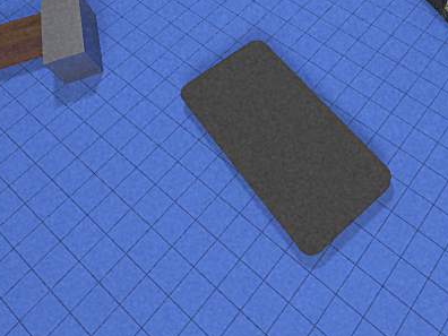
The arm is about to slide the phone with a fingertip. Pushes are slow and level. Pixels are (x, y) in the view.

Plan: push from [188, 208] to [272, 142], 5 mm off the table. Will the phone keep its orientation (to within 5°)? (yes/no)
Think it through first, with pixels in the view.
In the view, it goes mostly right.
The center of mass is at [280, 134].
The push's line passes through the center of mass.
Pushing right, through the center of mass, slides it with almost no turn.
Answer: yes
